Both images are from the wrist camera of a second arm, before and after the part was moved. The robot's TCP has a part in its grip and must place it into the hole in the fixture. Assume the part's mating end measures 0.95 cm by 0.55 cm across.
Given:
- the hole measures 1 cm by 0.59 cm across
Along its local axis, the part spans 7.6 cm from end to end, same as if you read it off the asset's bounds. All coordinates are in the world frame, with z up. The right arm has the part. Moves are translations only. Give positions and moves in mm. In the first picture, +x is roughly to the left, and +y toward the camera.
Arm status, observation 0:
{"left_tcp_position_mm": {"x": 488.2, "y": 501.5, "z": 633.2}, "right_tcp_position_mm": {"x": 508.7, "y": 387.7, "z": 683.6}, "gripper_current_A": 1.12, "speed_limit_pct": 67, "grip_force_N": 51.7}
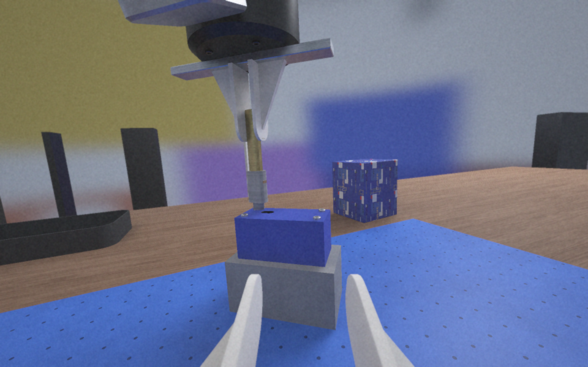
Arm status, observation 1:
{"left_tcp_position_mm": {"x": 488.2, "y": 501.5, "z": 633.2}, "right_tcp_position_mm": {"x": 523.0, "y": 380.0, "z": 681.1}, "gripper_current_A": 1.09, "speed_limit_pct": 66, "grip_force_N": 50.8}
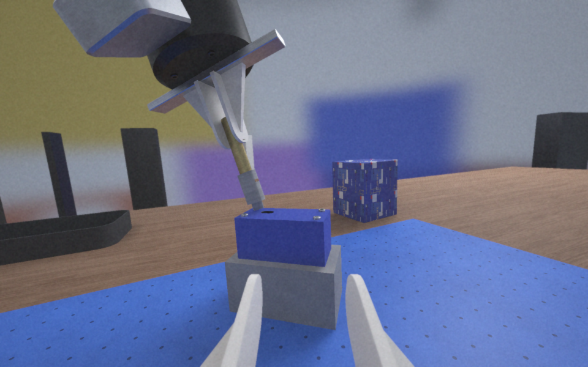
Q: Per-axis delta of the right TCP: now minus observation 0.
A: {"x": 14.3, "y": -7.7, "z": -2.5}
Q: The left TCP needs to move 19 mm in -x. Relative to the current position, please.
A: {"x": -19.0, "y": 0.0, "z": 0.0}
